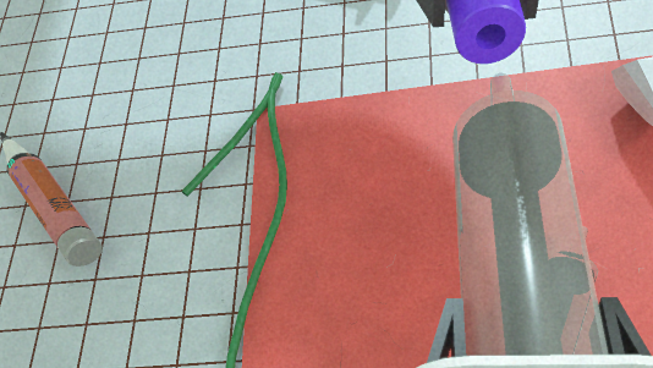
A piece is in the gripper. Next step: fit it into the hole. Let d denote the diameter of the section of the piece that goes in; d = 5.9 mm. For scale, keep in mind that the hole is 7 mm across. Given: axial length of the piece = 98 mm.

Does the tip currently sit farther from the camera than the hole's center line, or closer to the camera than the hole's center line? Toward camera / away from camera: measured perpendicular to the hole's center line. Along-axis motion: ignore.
farther

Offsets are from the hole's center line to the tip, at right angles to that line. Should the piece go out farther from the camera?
No

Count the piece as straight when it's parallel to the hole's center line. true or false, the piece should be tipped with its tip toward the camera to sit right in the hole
true

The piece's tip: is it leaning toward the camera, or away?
away

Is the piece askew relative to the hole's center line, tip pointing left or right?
right

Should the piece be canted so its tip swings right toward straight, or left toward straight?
Left
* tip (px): (500, 81)
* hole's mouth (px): (490, 36)
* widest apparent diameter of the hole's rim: 31 px
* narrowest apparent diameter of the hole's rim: 23 px
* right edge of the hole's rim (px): (505, 32)
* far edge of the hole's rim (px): (493, 48)
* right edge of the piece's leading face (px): (510, 79)
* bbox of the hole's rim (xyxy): [475, 24, 505, 49]
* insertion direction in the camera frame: [-0.13, -0.89, 0.44]
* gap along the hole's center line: 12.0 mm
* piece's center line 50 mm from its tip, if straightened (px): (546, 269)
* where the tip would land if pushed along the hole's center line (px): (491, 44)
